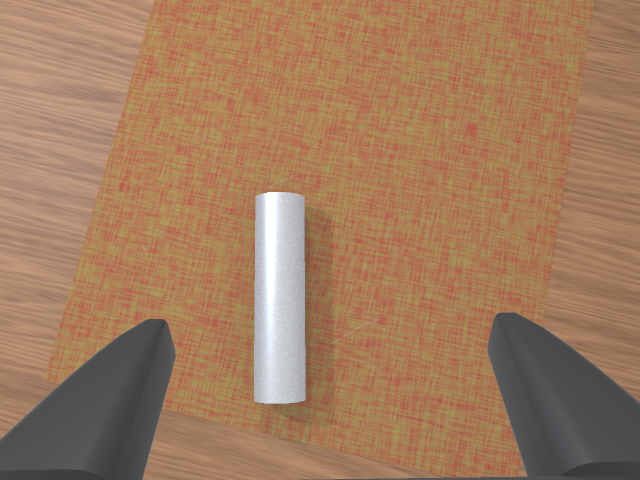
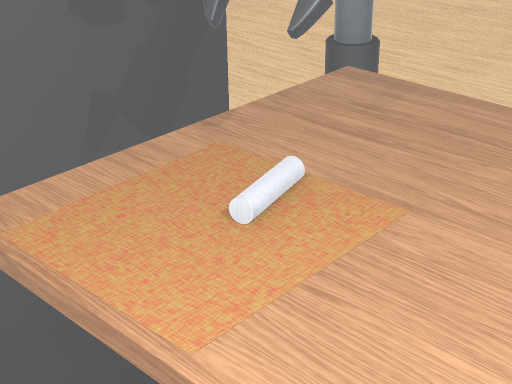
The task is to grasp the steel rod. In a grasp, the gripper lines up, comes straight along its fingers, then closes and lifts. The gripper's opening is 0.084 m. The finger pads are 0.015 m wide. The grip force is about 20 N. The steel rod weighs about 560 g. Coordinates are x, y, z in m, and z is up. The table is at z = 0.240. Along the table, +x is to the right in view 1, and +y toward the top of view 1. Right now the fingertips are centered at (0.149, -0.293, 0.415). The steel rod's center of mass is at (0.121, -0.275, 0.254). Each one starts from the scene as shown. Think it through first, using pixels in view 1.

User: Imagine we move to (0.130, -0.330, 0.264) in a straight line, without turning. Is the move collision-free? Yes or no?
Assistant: Path of the gripper's tip: (330, 334) to (294, 397)
Height above the table: 0.175 m to 0.024 m
Nothing is in the way.
Answer: Yes

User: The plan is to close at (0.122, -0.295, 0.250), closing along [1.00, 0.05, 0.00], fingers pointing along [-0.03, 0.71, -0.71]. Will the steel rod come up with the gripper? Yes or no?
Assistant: Open fingertips: (208, 334) and (355, 327)
Their height above the table: 0.010 m
Way in: clear.
The fingers overlap it by 0.034 m from their tips.
Width at the pads: 0.028 m
Once gripped, the pads press on it head-on.
Weight: about 560 g
Center of mass: (279, 295)
The pads can hold that.
Answer: Yes
